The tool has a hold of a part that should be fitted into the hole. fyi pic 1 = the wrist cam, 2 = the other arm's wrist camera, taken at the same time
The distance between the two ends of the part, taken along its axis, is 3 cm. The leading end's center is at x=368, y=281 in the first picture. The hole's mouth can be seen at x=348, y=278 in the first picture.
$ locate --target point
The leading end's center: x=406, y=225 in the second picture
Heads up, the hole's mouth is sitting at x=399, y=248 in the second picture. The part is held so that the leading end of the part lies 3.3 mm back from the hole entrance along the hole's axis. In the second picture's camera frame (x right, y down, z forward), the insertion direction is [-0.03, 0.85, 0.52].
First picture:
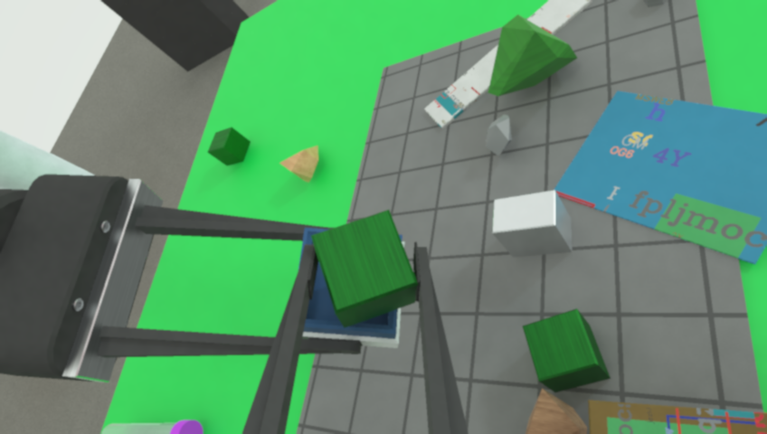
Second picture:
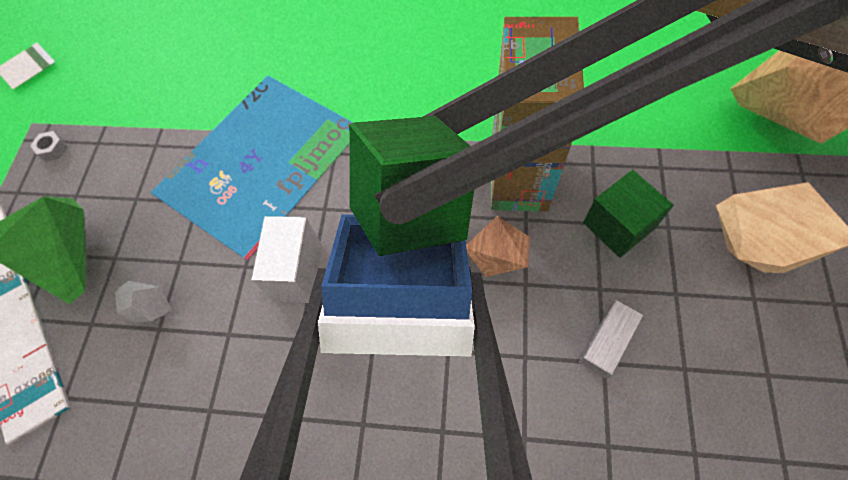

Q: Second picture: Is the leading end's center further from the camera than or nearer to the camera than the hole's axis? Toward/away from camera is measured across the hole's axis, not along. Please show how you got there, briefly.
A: The second picture: leading end at x=406, y=225, hole at x=399, y=248
The first picture: leading end at x=368, y=281, hole at x=348, y=278
Let g be the gap along the axis, d the offset away from the second picture's camera, and s the offset to the right in the second picture
s ≈ 1.9 mm
In the second picture it looks 7.0 mm out along the axis: 0.85 g + 0.53 d = 7.0
In the first picture it looks 7.3 mm across the axis (right is positive): 0.97 d - 0.24 s = 7.3
Solving: g = 3.2 mm, d = 8.0 mm
So: further
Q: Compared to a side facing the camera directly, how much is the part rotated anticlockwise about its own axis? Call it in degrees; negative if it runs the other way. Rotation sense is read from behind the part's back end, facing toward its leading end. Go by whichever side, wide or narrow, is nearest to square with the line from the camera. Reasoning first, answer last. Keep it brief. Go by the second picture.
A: Across its leading end, its midline runs from x=366, y=232 to x=444, y=219
Square to the camera, that would run from x=364, y=222 to x=448, y=228
So it's rolled about 24° anticlockwise
So: 24
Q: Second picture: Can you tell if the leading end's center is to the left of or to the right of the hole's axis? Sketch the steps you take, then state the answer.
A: Leading end at x=406, y=225, hole at x=399, y=248
Gap along the axis ≈ 3.3 mm
Pushed straight in, it lands at x=406, y=234
Its miss has a component of 6.0 px to the right
Scale that way ≈ 3.24 px/mm
Offset = 6.0 / 3.24 = 1.9 mm
So: right
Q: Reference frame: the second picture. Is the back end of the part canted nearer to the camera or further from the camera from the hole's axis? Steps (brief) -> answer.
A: If it were straight, the part would be seen about 60° from end-on
It's seen about 58° from end-on
Its back end leans 60 - 58 = 2° nearer to the camera, so its leading end points further from the camera
So: nearer
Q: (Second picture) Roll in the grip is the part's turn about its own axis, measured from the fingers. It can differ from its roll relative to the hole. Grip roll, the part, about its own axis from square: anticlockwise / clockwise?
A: anticlockwise
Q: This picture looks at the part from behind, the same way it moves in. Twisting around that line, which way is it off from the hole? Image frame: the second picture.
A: Counterclockwise.
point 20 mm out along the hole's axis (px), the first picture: x=345, y=261
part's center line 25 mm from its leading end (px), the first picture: x=364, y=262
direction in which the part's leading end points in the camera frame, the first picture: [0.02, 0.38, 0.93]
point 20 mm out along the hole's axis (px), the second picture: x=400, y=188
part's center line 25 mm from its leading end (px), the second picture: x=411, y=151
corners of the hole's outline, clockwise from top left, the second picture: x=350, y=219, x=452, y=222, x=458, y=282, x=336, y=279
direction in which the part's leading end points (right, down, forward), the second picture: [-0.08, 0.83, 0.55]
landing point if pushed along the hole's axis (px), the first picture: x=368, y=283
